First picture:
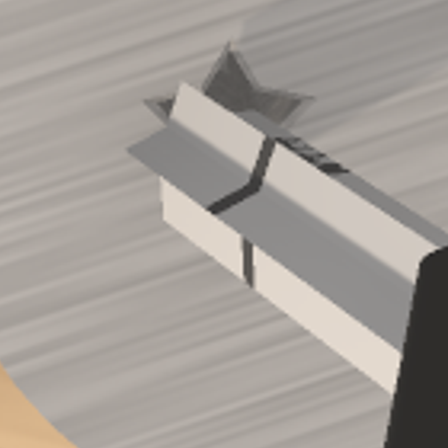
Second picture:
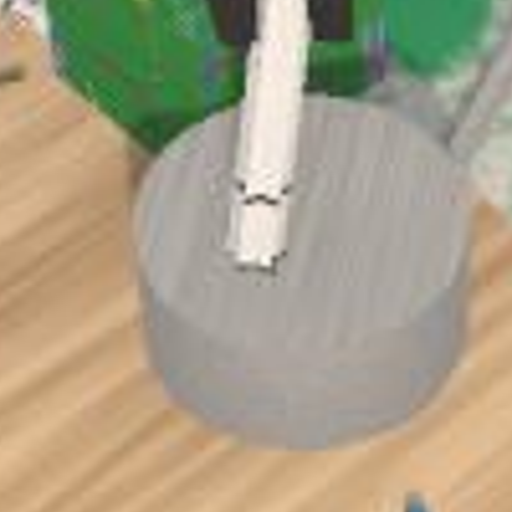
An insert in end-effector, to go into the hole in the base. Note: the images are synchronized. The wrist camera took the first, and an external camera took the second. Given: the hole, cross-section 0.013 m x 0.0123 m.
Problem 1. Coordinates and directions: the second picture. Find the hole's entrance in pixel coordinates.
(260, 253)
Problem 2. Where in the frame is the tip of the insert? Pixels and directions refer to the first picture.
(194, 151)
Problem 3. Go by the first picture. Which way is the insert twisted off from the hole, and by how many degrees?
Counterclockwise, 10°
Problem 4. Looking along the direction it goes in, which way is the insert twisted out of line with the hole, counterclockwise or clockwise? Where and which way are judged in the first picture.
It's twisted 10° counterclockwise out of line.
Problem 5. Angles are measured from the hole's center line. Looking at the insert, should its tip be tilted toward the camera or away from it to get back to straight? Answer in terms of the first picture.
away
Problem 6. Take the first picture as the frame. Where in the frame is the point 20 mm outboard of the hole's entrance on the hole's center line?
(261, 204)
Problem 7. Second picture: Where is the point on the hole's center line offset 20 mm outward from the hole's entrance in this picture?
(256, 195)
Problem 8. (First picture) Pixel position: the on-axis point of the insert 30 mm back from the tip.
(354, 263)
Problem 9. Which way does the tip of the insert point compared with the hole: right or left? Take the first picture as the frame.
Left
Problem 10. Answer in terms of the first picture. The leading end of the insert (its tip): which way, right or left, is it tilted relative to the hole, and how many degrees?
Left, 17°
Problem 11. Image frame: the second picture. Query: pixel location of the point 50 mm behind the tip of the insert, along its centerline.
(277, 63)
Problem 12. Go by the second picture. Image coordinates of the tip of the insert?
(254, 253)
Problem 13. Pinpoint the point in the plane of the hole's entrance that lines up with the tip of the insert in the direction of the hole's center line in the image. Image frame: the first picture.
(189, 136)
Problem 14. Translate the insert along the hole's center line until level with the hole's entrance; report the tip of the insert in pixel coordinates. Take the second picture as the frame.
(255, 265)
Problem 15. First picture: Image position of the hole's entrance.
(230, 126)
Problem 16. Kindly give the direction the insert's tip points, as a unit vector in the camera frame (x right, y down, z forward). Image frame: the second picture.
[-0.13, 0.83, 0.54]
